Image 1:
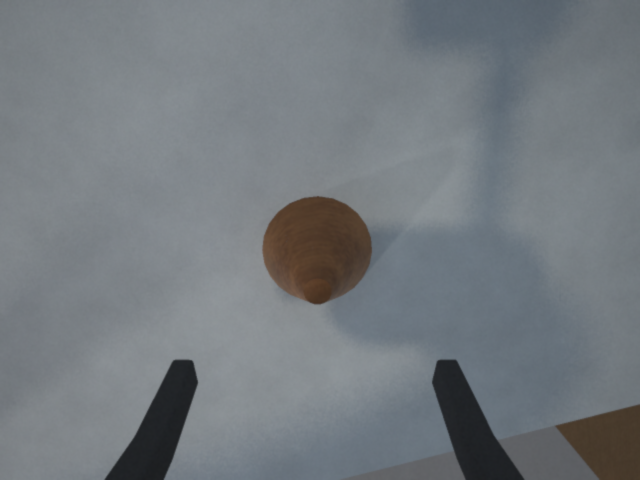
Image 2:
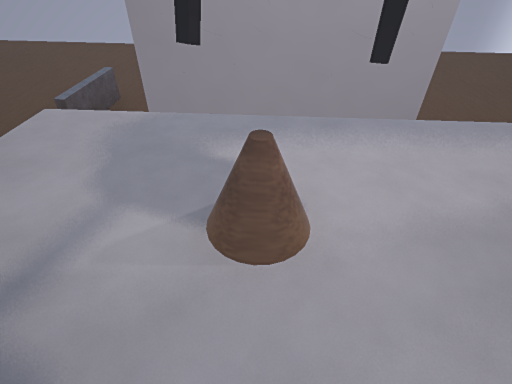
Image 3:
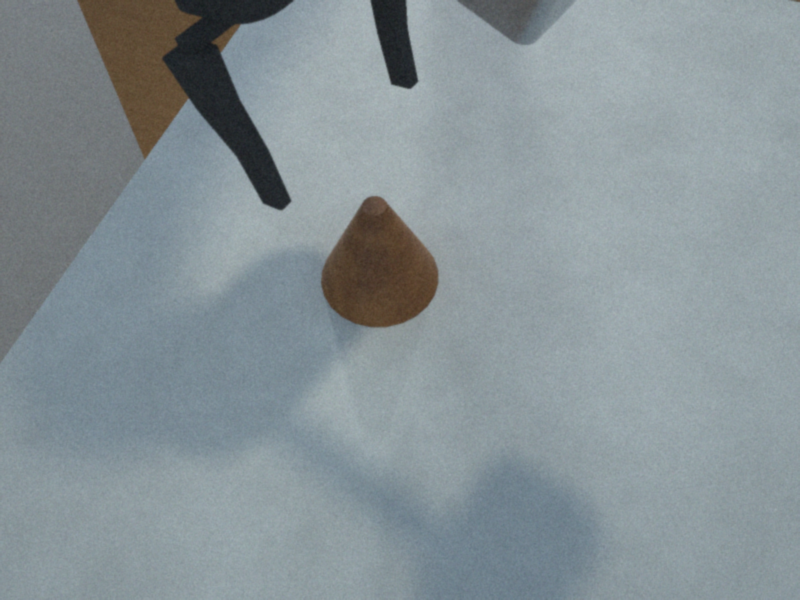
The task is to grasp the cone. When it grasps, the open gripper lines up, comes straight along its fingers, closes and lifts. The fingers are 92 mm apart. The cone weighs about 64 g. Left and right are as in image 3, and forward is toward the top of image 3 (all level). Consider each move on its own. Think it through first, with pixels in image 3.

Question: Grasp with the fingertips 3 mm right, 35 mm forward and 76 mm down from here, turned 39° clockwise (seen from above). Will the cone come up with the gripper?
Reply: Open fingertips: (286, 203) and (435, 173)
Their height above the table: 28 mm
Way in: clear.
Between the pads: nothing. They close 21 mm to the side of it.
Answer: No.

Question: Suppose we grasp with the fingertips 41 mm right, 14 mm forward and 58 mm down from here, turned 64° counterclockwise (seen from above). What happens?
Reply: Open fingertips: (388, 140) and (465, 250)
Their height above the table: 47 mm
Way in: clear.
Between the pads: nothing. They close 12 mm to the side of it.
Answer: The fingers miss it, and close on air.
